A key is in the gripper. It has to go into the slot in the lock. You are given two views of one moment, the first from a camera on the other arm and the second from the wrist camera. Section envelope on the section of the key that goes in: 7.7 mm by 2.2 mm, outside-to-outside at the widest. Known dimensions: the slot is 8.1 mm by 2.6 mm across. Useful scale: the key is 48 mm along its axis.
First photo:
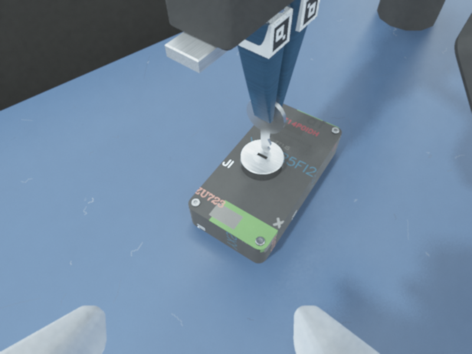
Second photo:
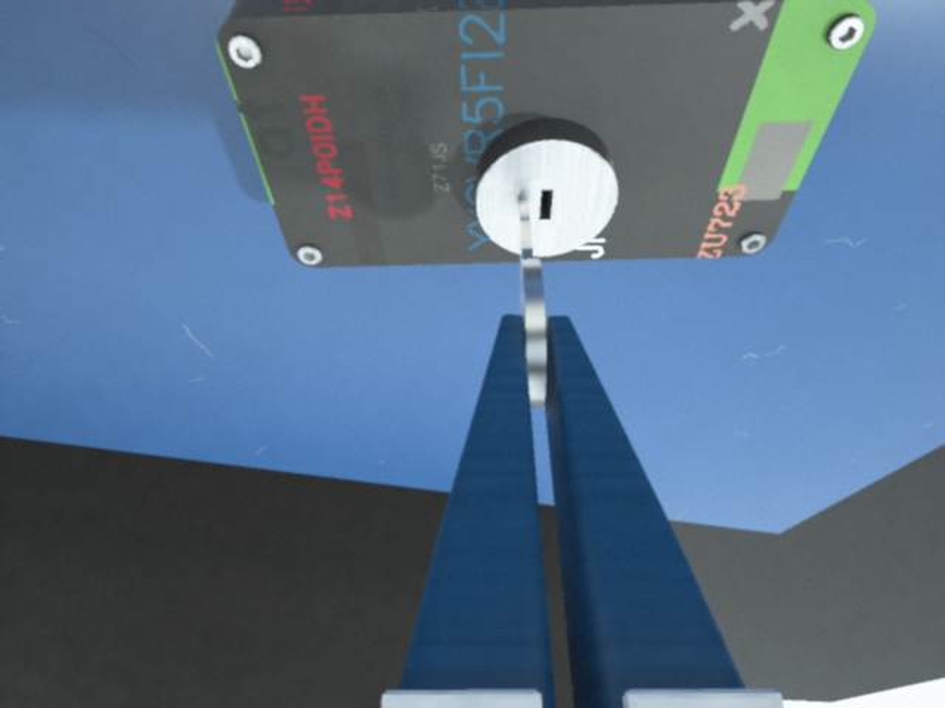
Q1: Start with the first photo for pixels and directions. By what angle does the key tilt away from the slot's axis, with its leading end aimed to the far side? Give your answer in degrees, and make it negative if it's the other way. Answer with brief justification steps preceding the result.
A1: If it were straight, the key would be seen about 39° from end-on
It's seen about 42° from end-on
Its back end leans 42 - 39 = 3° to the far side, so its leading end points to the near side
So: -3
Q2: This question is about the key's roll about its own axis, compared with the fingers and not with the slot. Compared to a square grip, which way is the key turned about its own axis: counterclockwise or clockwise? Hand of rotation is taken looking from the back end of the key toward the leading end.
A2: counterclockwise
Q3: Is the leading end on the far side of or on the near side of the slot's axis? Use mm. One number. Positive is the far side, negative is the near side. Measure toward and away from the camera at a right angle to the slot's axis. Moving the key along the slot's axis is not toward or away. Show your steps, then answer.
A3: The first photo: leading end at (266,151), slot at (262,156)
The second photo: leading end at (523,204), slot at (546,204)
Let g be the gap along the axis, d the offset away from the first photo's camera, and s the offset to the right in the first photo
s ≈ 2.9 mm
In the first photo it looks 3.6 mm out along the axis: 0.62 g + 0.78 d - 0.01 s = 3.6
In the second photo it looks -4.8 mm across the axis (right is positive): -0.95 d - 0.3 s = -4.8
Solving: g = 0.6 mm, d = 4.1 mm
So: 4.1
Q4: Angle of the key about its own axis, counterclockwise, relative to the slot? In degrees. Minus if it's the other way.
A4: 2
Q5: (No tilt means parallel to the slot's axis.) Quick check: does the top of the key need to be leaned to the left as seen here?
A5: No.
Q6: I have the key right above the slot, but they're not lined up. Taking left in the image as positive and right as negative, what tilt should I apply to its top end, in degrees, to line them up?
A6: -4°
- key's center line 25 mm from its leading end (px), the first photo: (266,125)
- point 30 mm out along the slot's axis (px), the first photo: (264,127)
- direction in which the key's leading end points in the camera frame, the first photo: [0.09, 0.63, 0.78]
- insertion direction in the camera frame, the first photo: [0.02, 0.58, 0.81]
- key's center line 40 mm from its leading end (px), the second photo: (533,360)
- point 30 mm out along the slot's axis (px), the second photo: (559,306)
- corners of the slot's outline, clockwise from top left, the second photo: (541,189), (553,189), (550,219), (539,219)
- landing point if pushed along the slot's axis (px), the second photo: (523,203)
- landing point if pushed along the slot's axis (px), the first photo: (266,151)
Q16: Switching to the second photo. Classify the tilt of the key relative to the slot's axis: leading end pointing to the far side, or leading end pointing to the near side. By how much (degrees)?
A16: near side, 5 degrees
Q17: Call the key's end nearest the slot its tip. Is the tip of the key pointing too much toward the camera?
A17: Yes
